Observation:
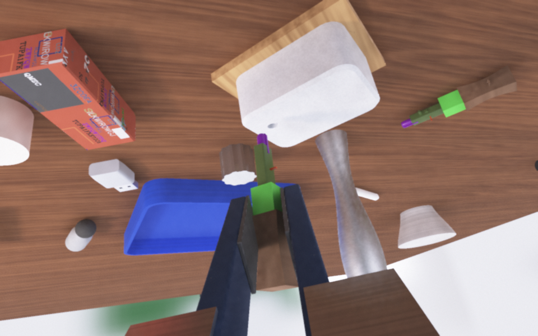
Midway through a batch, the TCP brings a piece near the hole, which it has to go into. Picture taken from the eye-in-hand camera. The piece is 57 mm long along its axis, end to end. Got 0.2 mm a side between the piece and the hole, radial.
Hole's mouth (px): (272, 126)
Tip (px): (261, 135)
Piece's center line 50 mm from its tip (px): (275, 265)
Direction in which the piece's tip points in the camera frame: [-0.11, -0.90, 0.42]
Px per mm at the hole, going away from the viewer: 1.2
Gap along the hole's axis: 7.2 mm
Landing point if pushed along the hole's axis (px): (258, 119)
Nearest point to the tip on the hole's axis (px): (275, 141)
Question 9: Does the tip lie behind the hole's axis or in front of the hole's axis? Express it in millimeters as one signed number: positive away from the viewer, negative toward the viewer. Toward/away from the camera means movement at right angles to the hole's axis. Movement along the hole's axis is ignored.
-7.1
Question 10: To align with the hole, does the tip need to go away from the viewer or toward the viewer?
Away
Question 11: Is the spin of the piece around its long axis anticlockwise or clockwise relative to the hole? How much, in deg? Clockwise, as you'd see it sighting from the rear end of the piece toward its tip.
Can't tell exactly from this view: probably between 38° clockwise and 6° anticlockwise. A closer look or another angle would help.
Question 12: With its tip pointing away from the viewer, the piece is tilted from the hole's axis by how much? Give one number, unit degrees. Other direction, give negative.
1
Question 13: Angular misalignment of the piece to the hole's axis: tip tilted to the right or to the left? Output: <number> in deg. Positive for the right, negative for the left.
3
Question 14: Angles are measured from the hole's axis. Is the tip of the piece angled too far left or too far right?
Too far right
